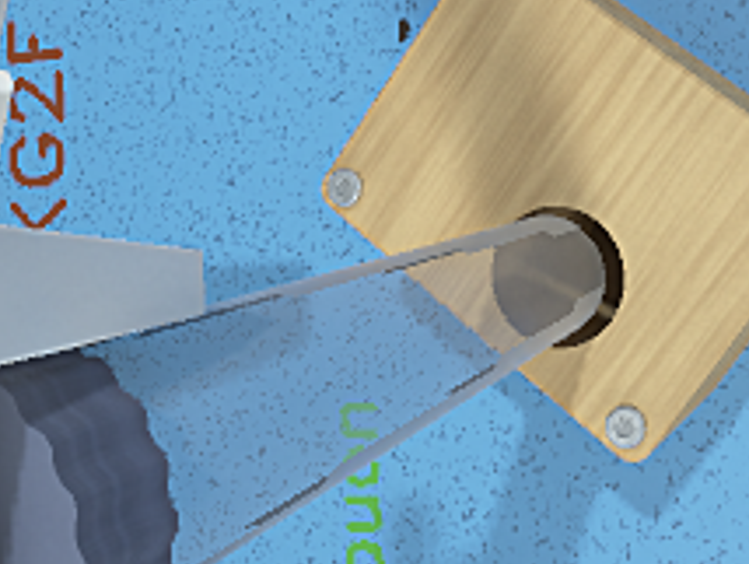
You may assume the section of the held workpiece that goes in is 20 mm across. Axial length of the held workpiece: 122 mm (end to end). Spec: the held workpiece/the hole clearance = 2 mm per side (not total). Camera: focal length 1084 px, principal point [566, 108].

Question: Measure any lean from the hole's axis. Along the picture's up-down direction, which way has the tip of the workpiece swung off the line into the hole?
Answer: Upward

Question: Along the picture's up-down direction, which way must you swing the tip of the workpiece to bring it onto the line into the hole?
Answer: Downward

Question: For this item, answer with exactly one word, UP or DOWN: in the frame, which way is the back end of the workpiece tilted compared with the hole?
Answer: DOWN
